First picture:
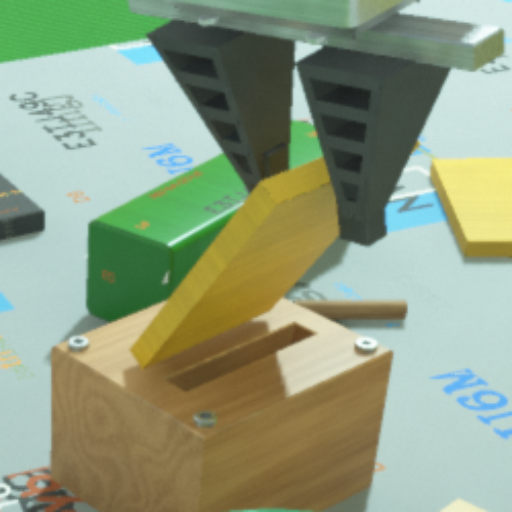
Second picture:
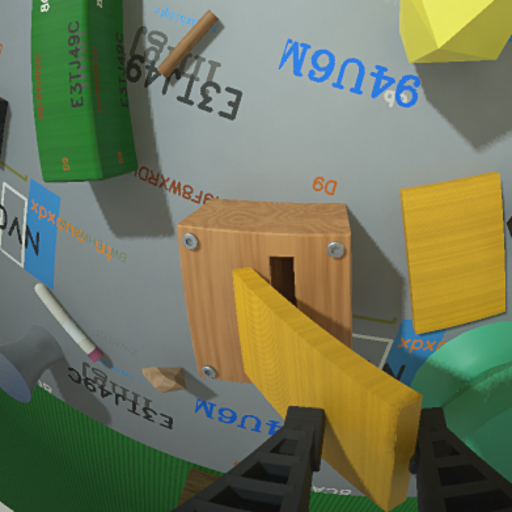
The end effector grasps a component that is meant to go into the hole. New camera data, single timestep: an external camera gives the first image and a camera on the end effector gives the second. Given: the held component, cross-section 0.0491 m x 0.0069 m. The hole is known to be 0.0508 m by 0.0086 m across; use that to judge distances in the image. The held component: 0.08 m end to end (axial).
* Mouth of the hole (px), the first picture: (242, 355)
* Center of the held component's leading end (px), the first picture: (200, 330)
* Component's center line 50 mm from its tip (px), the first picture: (283, 233)
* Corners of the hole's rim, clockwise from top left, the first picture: (164, 378), (294, 322), (316, 333), (186, 390)
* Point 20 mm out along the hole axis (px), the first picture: (248, 292)
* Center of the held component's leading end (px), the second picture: (246, 323)
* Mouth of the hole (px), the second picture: (285, 316)
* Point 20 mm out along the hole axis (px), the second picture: (279, 345)
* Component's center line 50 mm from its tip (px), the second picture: (324, 403)
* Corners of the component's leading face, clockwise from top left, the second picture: (231, 269), (249, 266), (260, 367), (244, 371)
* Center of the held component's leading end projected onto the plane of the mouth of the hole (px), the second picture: (247, 319)
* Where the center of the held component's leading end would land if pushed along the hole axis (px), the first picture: (199, 339)
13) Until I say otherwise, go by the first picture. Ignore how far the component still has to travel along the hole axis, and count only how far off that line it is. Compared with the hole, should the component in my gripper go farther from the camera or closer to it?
It should go closer to the camera.
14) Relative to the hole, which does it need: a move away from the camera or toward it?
toward
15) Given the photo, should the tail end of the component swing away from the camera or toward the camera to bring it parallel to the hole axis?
Away
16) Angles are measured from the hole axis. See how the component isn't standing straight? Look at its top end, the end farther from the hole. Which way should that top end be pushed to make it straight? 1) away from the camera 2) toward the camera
1
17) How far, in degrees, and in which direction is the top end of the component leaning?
23° to the right
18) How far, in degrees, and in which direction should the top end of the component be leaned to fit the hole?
23° to the left
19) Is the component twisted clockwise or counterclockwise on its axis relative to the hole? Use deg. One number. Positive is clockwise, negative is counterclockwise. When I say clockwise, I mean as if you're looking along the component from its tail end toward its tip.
0
